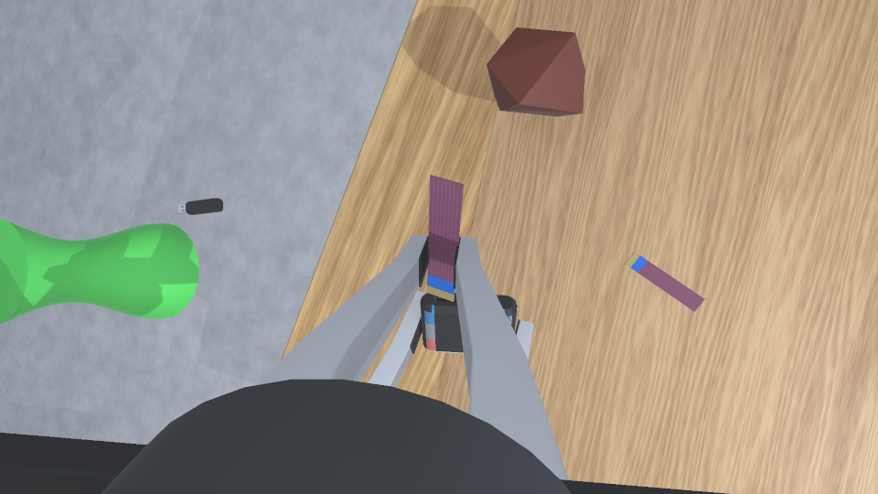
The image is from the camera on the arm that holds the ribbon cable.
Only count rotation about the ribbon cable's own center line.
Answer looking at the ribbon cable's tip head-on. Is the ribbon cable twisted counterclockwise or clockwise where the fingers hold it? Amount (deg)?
counterclockwise, 18.2 degrees
